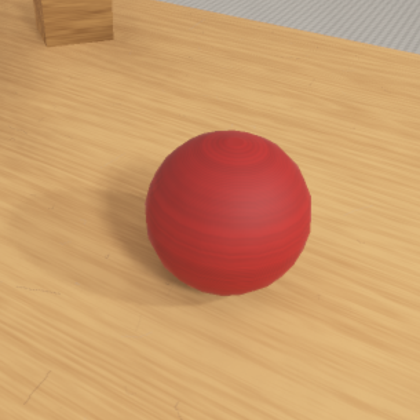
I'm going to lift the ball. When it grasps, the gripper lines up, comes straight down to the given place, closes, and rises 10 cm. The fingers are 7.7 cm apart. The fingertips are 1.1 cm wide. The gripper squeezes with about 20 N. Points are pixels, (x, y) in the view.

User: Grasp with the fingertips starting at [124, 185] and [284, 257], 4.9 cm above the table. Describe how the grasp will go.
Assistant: It slips out of the fingers as they lift.
